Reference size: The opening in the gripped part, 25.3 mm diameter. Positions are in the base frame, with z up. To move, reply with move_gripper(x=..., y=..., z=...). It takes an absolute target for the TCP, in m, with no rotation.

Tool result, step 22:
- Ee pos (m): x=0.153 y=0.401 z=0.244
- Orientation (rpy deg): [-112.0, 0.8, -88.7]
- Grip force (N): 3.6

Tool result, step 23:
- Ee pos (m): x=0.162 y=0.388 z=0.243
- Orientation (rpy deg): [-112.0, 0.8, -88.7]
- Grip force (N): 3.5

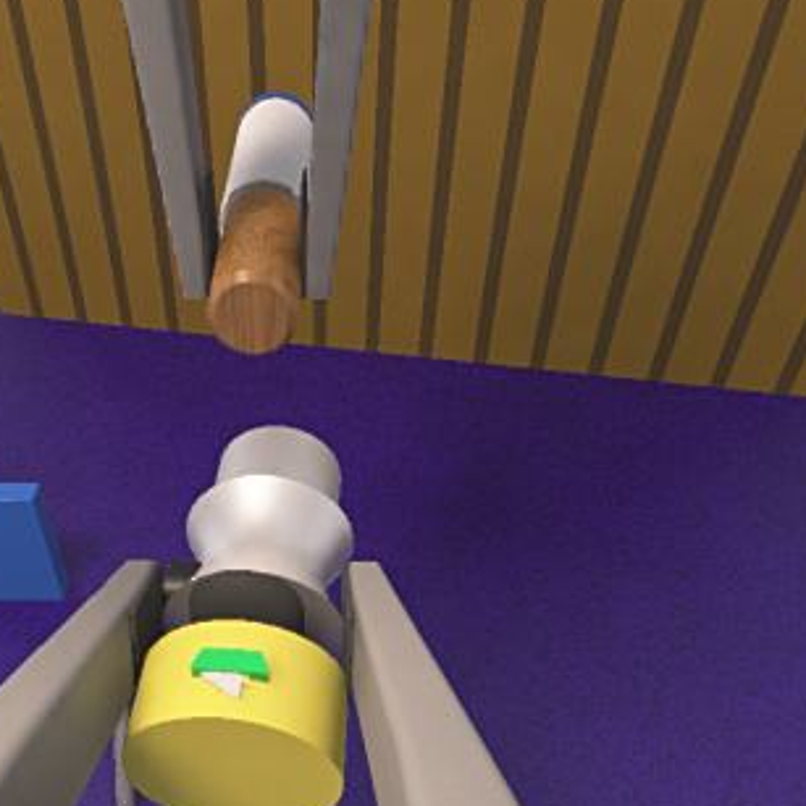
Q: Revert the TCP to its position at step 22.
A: move_gripper(x=0.153, y=0.401, z=0.244)
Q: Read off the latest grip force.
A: 3.5 N
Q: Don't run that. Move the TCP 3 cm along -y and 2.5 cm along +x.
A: move_gripper(x=0.187, y=0.358, z=0.243)
